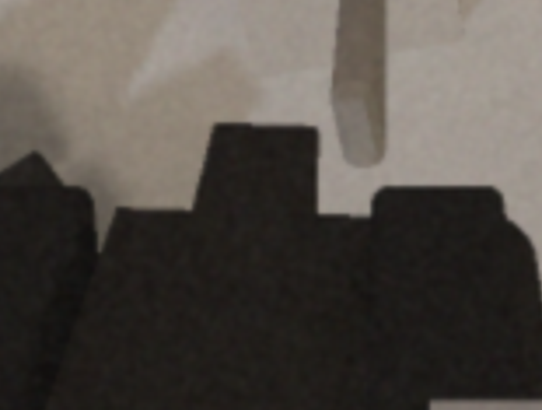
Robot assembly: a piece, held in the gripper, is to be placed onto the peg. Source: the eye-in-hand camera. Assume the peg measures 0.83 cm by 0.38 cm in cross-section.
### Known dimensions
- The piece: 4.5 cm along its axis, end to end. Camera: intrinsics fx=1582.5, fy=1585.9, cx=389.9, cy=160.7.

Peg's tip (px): (358, 129)
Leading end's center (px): (265, 196)
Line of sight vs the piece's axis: 26.4°
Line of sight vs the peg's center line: 23.7°
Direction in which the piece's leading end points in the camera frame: [0.00, -0.42, 0.91]
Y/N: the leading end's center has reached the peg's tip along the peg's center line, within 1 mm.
No
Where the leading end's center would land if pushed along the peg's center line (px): (273, 146)
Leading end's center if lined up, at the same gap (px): (355, 178)
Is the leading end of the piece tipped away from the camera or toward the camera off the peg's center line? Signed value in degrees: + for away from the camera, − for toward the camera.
0.0
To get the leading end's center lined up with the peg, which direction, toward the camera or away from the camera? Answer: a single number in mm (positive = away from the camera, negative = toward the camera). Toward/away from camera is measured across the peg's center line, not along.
-2
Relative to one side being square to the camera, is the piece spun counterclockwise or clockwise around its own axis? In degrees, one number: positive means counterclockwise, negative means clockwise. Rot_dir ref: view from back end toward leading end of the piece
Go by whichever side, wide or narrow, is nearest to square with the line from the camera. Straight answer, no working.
8.1
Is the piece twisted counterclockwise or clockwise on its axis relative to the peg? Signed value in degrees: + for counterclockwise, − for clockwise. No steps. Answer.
-13.1
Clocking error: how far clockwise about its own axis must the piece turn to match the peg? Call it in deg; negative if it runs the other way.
-13.1
